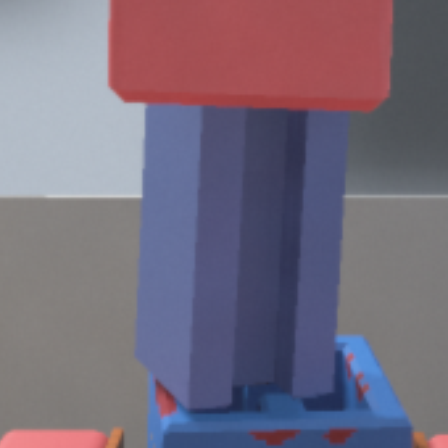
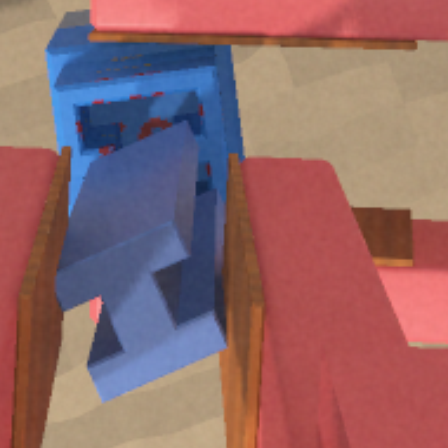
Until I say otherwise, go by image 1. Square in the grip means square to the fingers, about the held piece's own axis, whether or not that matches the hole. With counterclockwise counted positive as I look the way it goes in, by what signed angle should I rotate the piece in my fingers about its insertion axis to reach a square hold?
-26.8°

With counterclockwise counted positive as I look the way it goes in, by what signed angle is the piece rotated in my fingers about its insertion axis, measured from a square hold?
26.8°

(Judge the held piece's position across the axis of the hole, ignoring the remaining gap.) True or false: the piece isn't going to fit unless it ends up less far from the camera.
False

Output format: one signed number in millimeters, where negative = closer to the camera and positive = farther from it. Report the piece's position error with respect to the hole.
-1.2

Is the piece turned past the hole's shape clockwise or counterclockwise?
counterclockwise

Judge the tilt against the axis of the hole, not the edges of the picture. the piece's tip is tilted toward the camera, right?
yes

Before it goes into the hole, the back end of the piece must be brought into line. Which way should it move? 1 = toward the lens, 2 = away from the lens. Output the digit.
1

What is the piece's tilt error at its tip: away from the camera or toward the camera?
The tip is off by 1.5° toward the camera.

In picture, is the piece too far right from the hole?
No

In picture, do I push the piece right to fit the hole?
Yes
